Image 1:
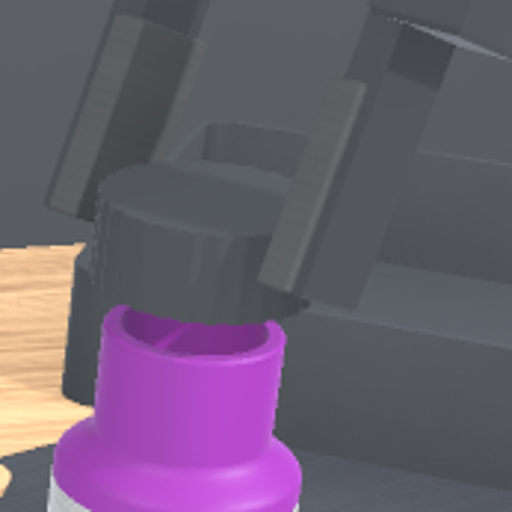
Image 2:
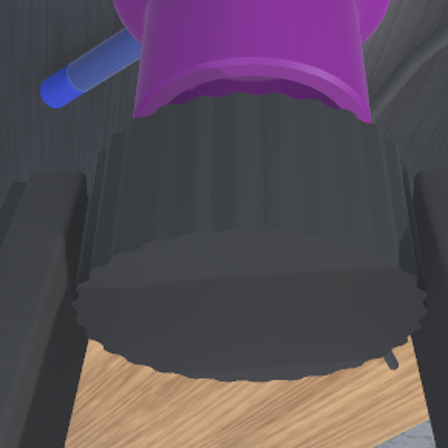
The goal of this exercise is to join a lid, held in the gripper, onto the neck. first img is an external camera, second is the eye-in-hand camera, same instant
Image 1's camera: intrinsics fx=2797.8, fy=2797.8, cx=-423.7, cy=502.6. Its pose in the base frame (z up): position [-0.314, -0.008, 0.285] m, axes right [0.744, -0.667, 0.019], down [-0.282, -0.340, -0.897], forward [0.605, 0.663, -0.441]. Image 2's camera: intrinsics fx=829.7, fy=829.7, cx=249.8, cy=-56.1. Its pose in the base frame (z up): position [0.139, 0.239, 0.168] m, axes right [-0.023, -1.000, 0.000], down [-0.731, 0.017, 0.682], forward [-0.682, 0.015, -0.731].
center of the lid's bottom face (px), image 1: (201, 283)
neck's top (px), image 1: (194, 326)
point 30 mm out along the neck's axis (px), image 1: (216, 154)
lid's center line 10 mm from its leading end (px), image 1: (208, 226)
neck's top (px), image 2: (251, 136)
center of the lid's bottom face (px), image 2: (250, 187)
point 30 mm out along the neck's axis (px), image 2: (252, 398)
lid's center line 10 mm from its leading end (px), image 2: (250, 270)
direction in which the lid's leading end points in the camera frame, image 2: [0.00, -0.68, 0.73]
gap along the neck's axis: 7.5 mm
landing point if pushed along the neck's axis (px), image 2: (250, 133)
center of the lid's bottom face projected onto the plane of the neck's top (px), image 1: (196, 325)

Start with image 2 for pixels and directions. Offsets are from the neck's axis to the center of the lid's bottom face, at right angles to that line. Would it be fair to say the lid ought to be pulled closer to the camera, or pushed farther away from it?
pushed

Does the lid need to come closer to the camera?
No.

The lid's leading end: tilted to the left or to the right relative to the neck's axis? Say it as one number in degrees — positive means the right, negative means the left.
0
